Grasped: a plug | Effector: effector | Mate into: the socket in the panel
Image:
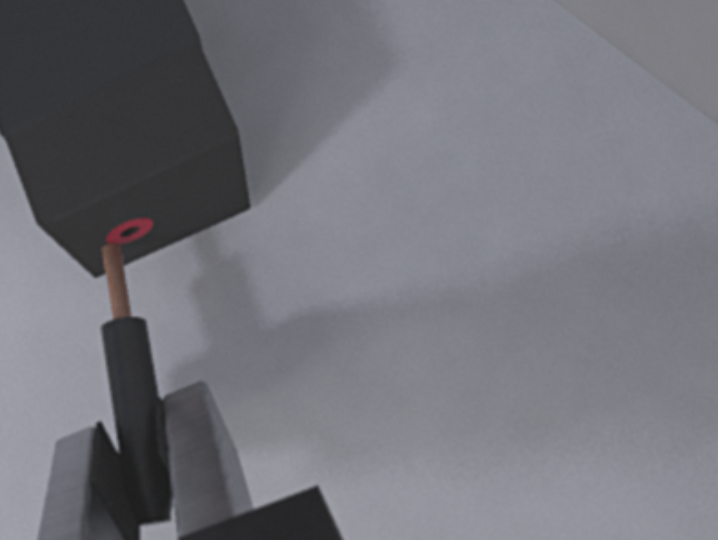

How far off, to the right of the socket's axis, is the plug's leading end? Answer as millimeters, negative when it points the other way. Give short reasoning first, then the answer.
Tip at (111, 245), socket at (129, 231)
Gap along the axis ≈ 0.5 mm
Pushed straight in, it lands at (110, 243)
Its miss has a component of 22.5 px left
Scale that way ≈ 4.79 px/mm
Offset = 22.5 / 4.79 = 4.7 mm
=> -4.7

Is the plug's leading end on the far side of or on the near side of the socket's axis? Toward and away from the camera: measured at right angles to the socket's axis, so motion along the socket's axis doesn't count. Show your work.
Tip at (111, 245), socket at (129, 231)
Gap along the axis ≈ 0.5 mm
Pushed straight in, it lands at (110, 243)
Its miss has a component of 3.9 px to the far side
Scale that way ≈ 1.82 px/mm
Offset = 3.9 / 1.82 = 2.1 mm
=> far side

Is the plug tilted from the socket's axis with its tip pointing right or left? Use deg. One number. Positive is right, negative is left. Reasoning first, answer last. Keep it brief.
Tip at (111, 245)
50 mm back along its center line: (148, 481)
If it were straight, that would be at (198, 469)
The difference has a component of 50.1 px left
At about 5.15 px/mm, that's 50.1 / 5.15 = 9.7 mm
Its rear end leans asin(9.7 / 50) = 11° that way, so its tip points right
=> 11

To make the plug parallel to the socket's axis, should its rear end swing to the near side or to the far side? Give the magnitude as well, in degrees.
far side, 6 degrees
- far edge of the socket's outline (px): (131, 235)
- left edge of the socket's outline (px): (119, 235)
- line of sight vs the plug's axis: 64 degrees
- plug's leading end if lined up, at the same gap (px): (130, 233)
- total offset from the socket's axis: 5.2 mm
